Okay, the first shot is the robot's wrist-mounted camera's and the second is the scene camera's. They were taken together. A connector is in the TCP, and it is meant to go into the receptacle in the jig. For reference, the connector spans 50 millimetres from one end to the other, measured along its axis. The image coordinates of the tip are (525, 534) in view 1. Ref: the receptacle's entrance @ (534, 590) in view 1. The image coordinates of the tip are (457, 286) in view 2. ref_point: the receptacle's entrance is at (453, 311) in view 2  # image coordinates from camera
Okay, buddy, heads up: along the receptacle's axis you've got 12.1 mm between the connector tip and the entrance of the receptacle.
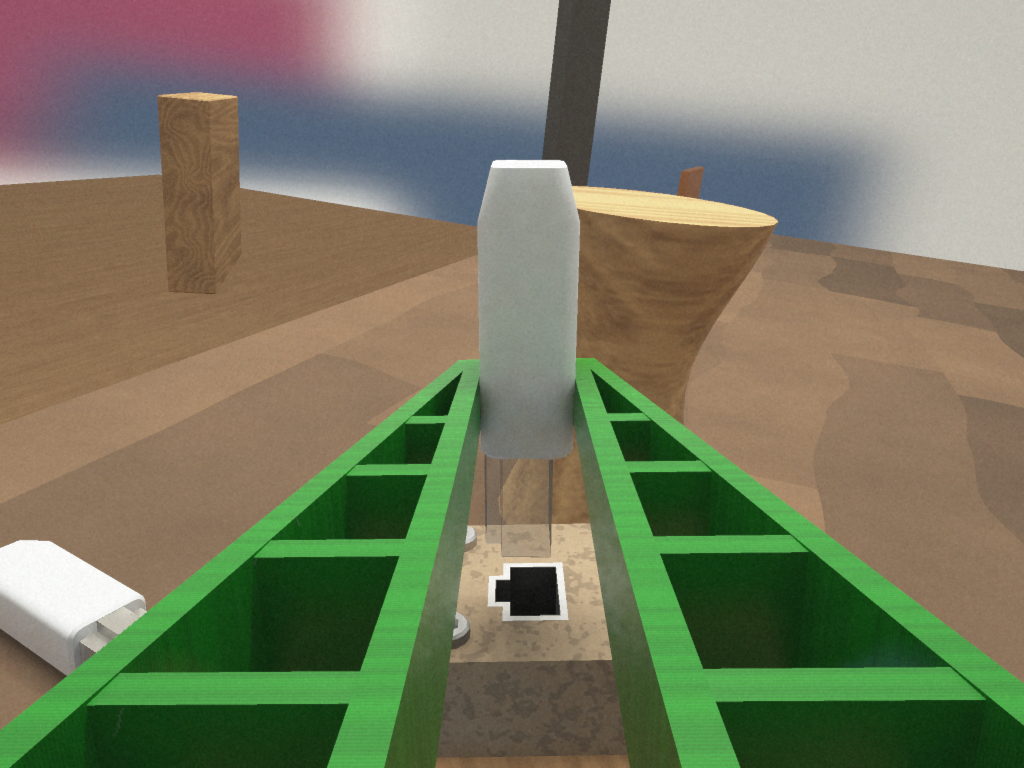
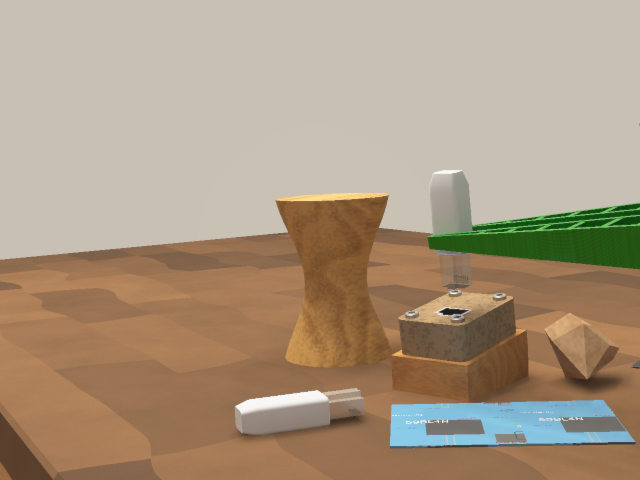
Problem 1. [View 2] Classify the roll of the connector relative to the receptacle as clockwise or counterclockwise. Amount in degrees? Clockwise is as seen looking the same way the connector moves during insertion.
Clockwise, 1°
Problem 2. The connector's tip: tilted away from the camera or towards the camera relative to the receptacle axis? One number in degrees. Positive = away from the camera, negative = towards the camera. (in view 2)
-1
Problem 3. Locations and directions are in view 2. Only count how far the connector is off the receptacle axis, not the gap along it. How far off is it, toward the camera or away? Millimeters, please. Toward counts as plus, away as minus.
+3 mm
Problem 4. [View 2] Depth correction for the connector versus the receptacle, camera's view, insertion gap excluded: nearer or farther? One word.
farther
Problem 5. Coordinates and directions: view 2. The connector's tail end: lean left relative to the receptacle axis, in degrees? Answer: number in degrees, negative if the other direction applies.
-1
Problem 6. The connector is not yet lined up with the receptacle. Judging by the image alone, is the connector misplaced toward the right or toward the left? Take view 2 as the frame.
Toward the right
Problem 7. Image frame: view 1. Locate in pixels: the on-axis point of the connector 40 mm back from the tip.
(528, 247)
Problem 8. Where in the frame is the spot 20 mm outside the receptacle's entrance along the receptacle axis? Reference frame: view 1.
(532, 470)
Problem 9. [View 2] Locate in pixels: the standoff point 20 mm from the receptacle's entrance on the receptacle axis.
(448, 267)
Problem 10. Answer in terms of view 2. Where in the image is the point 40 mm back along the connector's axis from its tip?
(449, 194)
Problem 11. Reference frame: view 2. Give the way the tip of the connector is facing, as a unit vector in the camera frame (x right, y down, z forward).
[0.11, 0.98, 0.18]
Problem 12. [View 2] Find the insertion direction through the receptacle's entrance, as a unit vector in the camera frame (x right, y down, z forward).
[0.12, 0.97, 0.20]
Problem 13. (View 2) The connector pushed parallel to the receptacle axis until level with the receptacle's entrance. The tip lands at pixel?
(459, 312)
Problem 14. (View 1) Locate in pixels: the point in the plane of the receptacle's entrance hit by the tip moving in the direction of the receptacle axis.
(526, 607)
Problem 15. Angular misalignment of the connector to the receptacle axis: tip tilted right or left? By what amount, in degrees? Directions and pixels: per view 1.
Left, 1°
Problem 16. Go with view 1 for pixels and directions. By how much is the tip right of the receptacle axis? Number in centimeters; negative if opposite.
-0.1
